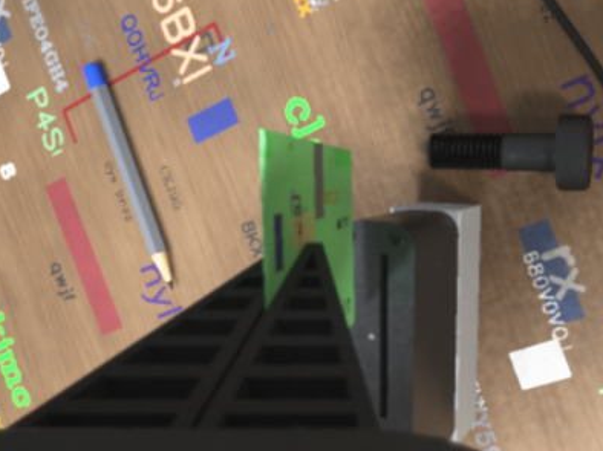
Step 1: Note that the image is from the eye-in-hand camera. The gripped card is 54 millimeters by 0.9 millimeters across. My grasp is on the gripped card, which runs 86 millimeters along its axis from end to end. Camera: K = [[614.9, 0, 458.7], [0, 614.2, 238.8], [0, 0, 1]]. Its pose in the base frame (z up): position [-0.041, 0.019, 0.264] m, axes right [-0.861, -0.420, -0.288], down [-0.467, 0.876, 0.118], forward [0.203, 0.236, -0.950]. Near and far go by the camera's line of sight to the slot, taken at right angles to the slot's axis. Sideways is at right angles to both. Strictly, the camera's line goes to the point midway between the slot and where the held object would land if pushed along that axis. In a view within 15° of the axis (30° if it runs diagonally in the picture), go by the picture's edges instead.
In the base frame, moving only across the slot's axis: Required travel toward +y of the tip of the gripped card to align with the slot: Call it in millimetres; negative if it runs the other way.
28.0
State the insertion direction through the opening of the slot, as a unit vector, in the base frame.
[0.00, 0.00, -1.00]
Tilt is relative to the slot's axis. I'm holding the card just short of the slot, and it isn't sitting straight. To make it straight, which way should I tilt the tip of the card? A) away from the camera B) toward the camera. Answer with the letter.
B
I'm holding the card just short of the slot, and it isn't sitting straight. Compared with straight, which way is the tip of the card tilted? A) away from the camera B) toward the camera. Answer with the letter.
A
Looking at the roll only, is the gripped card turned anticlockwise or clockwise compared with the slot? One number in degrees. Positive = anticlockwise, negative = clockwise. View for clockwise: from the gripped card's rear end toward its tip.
1
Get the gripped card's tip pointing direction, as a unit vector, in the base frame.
[0.25, 0.15, -0.96]
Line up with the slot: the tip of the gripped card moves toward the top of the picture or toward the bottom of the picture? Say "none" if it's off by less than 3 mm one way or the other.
down
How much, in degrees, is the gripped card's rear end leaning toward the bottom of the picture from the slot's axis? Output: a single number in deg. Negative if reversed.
6
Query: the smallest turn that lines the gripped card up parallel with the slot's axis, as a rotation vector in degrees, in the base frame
[-9, 14, 0]
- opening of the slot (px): [383, 337]
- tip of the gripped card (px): [351, 237]
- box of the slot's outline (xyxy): [379, 253, 388, 418]
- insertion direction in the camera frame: [0.29, -0.12, 0.95]
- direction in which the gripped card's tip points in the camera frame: [0.00, -0.10, 0.99]
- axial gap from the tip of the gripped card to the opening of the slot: 8.6 mm
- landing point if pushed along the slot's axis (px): [363, 234]
